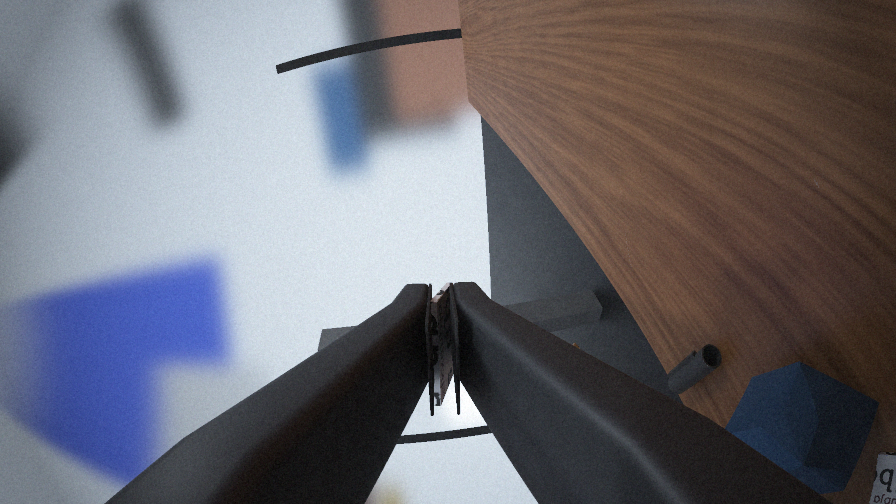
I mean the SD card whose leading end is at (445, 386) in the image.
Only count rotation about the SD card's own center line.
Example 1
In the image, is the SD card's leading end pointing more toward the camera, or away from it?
away
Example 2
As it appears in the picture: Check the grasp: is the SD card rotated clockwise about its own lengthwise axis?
yes
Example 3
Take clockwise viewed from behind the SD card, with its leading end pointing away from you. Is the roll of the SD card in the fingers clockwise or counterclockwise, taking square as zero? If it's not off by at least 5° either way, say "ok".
clockwise
